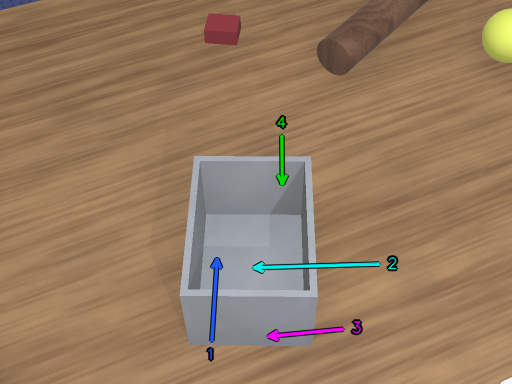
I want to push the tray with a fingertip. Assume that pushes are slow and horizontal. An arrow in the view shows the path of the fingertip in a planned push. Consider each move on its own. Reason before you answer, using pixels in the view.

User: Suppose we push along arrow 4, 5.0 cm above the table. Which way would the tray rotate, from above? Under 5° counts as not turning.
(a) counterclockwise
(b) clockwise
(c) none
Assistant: Center of mass: (251, 253)
Path: (281, 136) to (282, 183)
Looking along the push, its line passes 1.9 cm left of the center of mass.
Pushing on the left turns it clockwise.
Answer: b

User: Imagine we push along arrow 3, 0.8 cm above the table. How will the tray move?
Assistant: Center of mass: (251, 253)
Path: (342, 329) to (269, 336)
Looking along the push, its line passes 4.9 cm left of the center of mass.
Pushing on the left turns it clockwise.
Answer: It slides, and turns clockwise by about 25° (seen from above).
